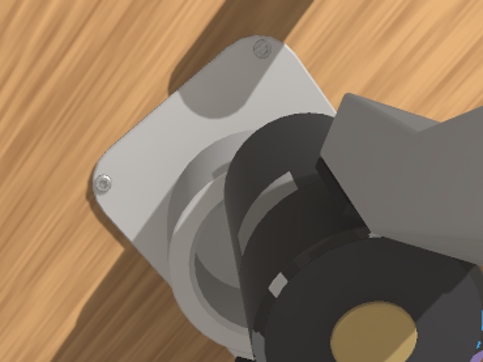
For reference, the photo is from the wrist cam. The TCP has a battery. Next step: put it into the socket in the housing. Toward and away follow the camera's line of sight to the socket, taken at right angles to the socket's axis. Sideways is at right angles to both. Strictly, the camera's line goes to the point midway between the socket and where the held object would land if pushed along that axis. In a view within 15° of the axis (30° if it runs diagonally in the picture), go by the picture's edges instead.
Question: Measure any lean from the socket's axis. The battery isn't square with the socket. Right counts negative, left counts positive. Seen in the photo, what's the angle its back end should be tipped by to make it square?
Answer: -2.0°
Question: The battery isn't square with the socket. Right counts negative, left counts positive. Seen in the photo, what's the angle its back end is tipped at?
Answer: 2.0°
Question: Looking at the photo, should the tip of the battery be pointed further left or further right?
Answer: It should be pointed further left.
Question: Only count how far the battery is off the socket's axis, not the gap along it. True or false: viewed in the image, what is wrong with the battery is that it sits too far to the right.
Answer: True
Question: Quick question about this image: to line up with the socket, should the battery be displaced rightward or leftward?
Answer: It should be displaced leftward.
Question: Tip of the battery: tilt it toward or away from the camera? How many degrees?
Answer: Away, 2.1°
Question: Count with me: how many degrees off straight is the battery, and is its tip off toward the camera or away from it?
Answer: 2.1 degrees, toward the camera.
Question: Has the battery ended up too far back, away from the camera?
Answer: No
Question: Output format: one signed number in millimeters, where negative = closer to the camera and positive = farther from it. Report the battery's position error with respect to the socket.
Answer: -13.0
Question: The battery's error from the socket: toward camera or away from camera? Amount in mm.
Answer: Toward camera, 13.0 mm.
